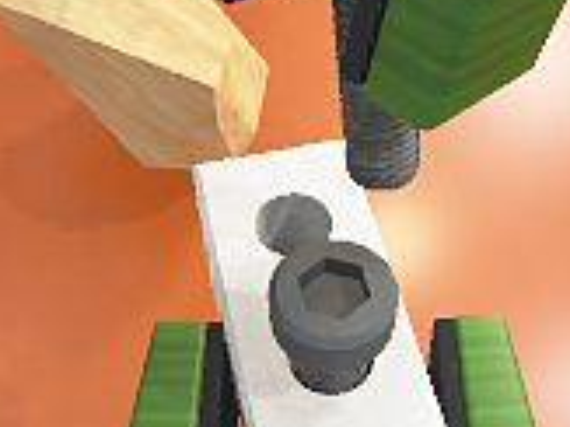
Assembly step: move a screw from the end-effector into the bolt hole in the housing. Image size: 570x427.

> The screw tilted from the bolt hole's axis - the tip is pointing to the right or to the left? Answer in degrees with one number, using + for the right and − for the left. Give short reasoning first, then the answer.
Tip at (382, 165)
10 mm back along its center line: (380, 95)
If it were straight, that would be at (389, 98)
The difference has a component of 8.9 px to the left
At about 10.33 px/mm, that's 8.9 / 10.33 = 0.9 mm
Its tail end leans asin(0.9 / 10) = 5° that way, so its tip points to the right
So: 5

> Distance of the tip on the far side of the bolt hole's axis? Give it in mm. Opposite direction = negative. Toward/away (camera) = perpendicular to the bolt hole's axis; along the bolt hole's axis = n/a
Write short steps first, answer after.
Tip at (382, 165), bolt hole at (293, 224)
Gap along the axis ≈ 13.2 mm
Pushed straight in, it lands at (375, 237)
Its miss has a component of 10.6 px nearer to the camera
Scale that way ≈ 6.94 px/mm
Offset = 10.6 / 6.94 = 1.5 mm
So: -1.5

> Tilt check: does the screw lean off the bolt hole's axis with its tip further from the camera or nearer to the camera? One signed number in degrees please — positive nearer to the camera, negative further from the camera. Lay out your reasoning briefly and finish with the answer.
If it were straight, the screw would be seen about 40° from end-on
It's seen about 42° from end-on
Its tail end leans 42 - 40 = 2° further from the camera, so its tip points nearer to the camera
So: 2
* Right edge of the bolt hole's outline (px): (332, 225)
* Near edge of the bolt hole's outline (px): (291, 256)
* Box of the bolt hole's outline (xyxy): [254, 193, 332, 256]
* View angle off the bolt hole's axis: 36 degrees
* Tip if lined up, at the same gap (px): (291, 150)
